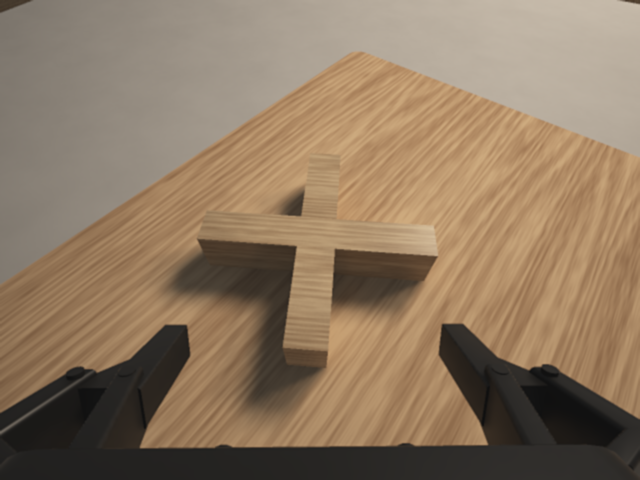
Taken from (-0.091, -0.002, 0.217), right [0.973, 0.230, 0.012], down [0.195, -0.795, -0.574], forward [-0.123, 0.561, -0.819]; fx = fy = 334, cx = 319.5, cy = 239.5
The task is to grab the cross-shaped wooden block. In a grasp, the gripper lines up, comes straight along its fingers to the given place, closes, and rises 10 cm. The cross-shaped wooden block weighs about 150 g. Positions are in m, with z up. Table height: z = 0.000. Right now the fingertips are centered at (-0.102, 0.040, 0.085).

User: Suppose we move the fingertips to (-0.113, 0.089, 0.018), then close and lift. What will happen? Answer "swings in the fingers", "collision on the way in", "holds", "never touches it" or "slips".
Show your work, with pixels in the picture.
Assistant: Open fingertips: (238, 296) and (393, 296)
Their height above the table: 0.018 m
Way in: clear.
The fingers overlap it by 0.034 m from their tips.
Width at the pads: 0.026 m
Once gripped, the pads press on it head-on.
Weight: about 150 g
Center of mass: (317, 246)
The pads can hold that.
Answer: holds
